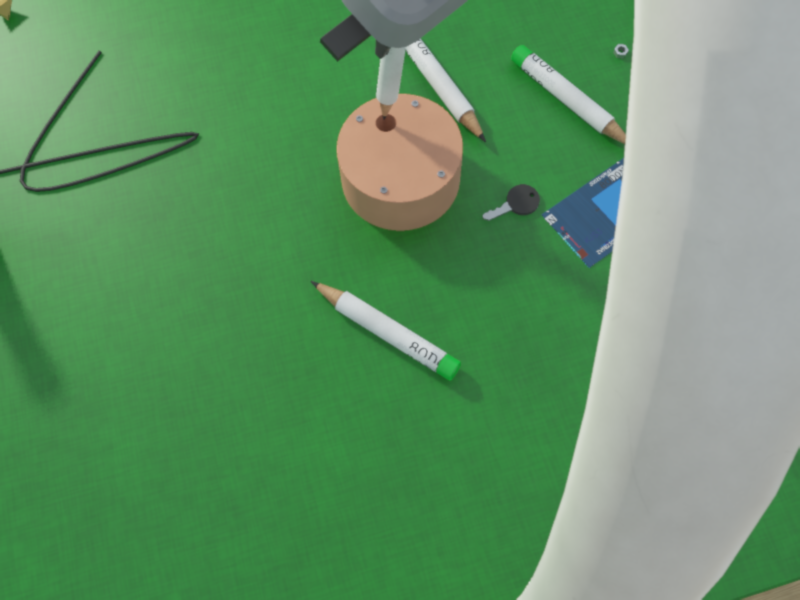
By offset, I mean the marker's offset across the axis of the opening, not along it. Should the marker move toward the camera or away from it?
toward
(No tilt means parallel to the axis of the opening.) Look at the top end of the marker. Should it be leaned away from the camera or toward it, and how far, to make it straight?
Toward the camera, 2 degrees
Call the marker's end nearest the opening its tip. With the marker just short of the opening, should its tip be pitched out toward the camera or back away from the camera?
Back away from the camera
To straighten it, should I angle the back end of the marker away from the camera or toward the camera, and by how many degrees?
Toward the camera, 2 degrees
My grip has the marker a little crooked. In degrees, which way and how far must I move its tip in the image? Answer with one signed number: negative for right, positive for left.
-7°
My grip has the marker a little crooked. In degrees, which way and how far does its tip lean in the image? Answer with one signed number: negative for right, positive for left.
7°
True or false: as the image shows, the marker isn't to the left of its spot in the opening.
False
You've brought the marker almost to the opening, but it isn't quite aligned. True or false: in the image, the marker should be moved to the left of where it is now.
False
